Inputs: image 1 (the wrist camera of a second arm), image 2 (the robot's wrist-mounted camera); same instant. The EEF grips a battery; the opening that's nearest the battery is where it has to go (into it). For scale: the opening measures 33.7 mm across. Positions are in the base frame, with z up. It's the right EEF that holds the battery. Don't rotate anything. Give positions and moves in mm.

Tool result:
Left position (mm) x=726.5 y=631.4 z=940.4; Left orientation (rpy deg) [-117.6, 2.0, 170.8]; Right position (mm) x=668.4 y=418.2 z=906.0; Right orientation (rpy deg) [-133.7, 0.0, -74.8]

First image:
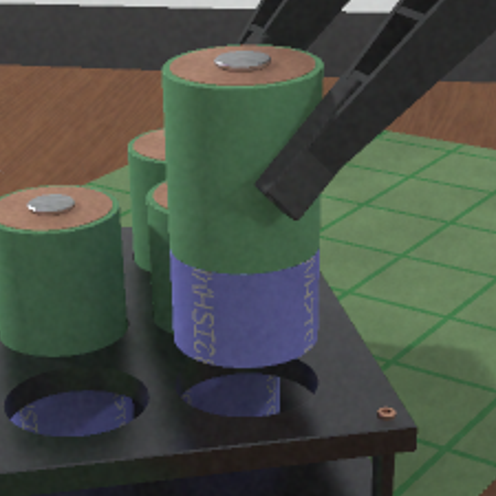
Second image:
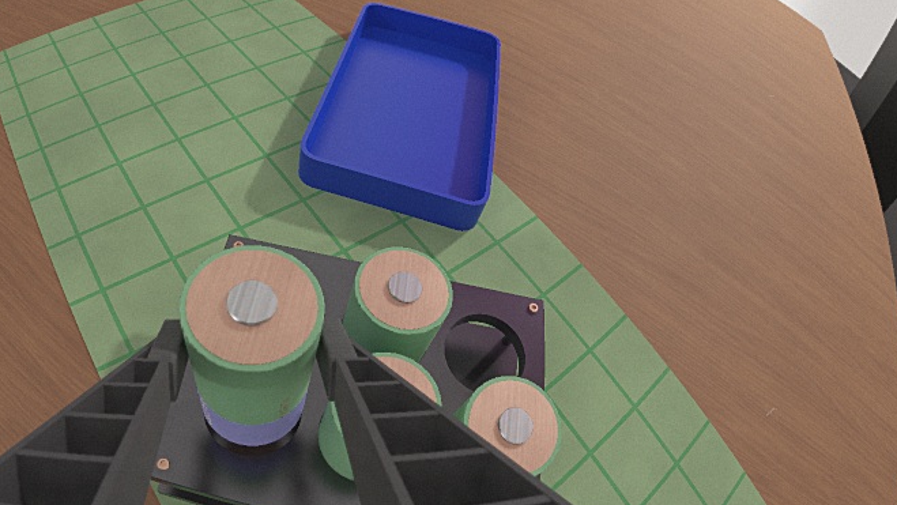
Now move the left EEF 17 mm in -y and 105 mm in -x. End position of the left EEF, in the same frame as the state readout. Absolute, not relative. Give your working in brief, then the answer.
Now at x=726.5 y=631.4 z=940.4
Move by x=-105.0 y=-17.0 z=0.0
x: 726.5 - 105.0 = 621.5
y: 631.4 - 17.0 = 614.4
z: 940.4 + 0.0 = 940.4
Answer: x=621.5 y=614.4 z=940.4
